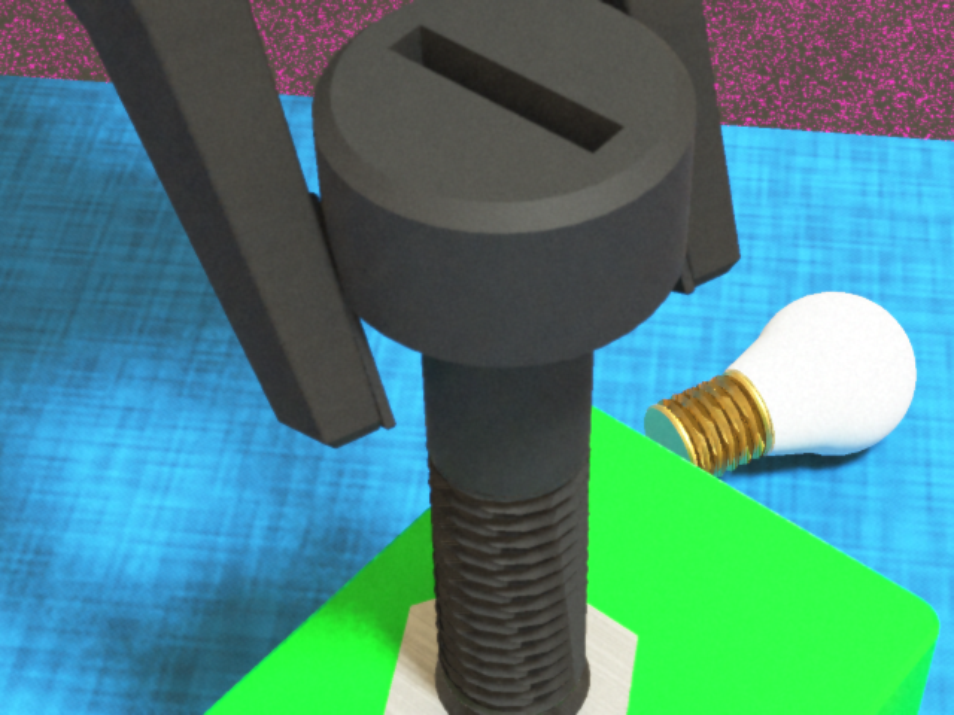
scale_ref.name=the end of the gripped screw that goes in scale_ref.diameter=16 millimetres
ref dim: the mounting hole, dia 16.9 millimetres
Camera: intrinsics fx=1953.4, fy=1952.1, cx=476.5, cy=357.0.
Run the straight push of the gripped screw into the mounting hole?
Yes. It's lined up and straight, so slide it straight in.
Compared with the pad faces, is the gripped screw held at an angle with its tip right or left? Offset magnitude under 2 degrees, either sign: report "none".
none
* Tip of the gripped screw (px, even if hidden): (512,661)
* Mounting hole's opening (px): (512,675)
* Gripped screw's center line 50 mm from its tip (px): (507,337)
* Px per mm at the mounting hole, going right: 9.2
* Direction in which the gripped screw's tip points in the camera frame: [0.02, 0.69, 0.72]
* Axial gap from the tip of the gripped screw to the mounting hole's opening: 3 mm
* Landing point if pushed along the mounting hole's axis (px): (512,675)
